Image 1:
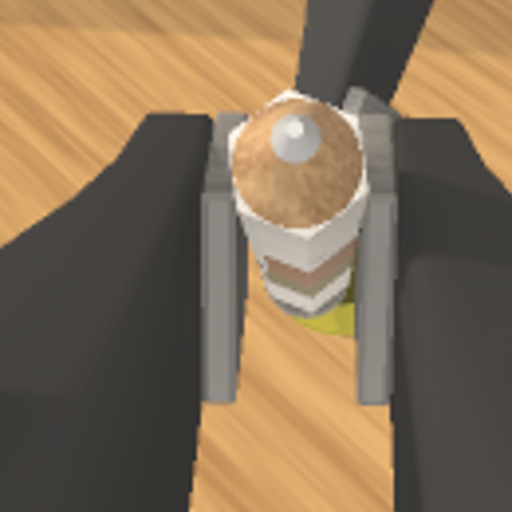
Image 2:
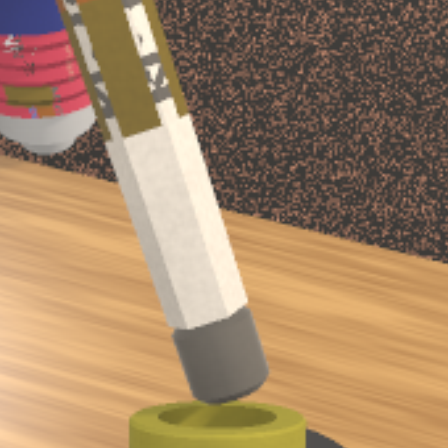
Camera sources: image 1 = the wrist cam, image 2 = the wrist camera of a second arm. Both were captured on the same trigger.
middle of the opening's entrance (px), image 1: (341, 243)
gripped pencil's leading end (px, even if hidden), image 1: (306, 275)
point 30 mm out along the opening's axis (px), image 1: (236, 215)
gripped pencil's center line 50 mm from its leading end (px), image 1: (302, 220)
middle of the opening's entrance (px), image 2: (217, 416)
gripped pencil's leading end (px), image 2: (233, 390)
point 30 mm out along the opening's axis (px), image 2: (217, 127)
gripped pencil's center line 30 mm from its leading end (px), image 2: (145, 123)
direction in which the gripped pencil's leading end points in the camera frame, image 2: [0.30, 0.87, 0.39]
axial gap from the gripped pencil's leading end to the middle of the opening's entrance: 2 mm
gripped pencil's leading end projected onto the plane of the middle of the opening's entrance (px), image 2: (233, 408)
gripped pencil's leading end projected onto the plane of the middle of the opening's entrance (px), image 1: (313, 276)
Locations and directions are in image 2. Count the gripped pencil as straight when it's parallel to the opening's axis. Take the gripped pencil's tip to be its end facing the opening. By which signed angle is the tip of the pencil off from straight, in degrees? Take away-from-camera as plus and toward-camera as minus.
+8°
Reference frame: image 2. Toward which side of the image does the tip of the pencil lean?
Right
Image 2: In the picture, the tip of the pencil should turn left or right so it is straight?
left
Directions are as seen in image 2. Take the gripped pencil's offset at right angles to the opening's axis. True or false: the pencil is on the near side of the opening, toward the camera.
False
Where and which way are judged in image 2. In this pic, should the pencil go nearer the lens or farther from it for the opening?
Nearer
